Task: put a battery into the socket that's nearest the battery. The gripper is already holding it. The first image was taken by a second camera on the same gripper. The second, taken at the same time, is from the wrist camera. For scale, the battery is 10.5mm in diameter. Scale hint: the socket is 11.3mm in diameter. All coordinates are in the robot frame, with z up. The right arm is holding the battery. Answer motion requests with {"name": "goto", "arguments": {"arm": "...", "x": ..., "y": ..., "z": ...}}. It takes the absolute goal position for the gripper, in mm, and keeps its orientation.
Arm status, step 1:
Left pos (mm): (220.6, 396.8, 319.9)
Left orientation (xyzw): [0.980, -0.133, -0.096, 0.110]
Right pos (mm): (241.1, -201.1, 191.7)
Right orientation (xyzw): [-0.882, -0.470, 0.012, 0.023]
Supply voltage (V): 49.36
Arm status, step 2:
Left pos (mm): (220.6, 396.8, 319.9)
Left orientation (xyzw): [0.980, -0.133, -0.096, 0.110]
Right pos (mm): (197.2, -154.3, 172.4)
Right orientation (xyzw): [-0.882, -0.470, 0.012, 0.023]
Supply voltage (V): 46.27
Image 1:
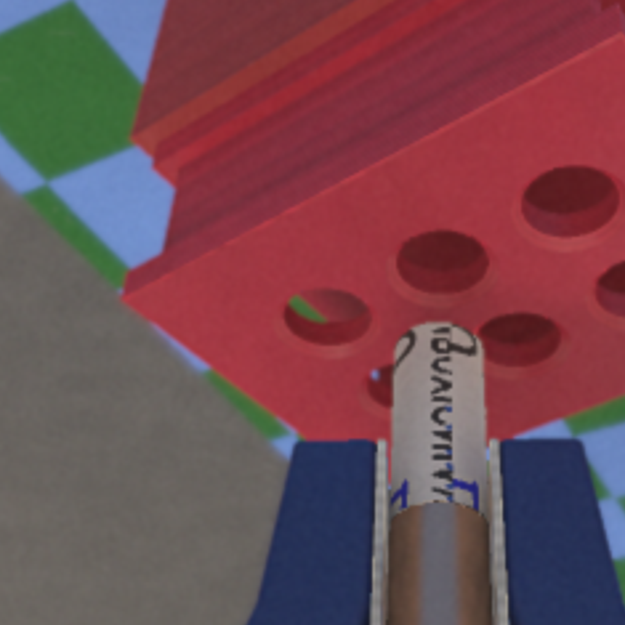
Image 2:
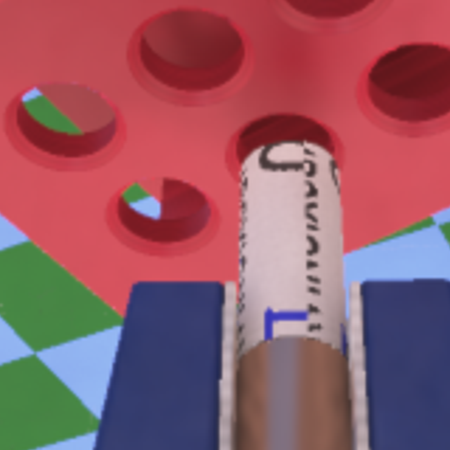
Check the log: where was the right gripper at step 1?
(241.1, -201.1, 191.7)
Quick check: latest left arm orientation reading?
[0.980, -0.133, -0.096, 0.110]
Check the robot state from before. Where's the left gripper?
(220.6, 396.8, 319.9)
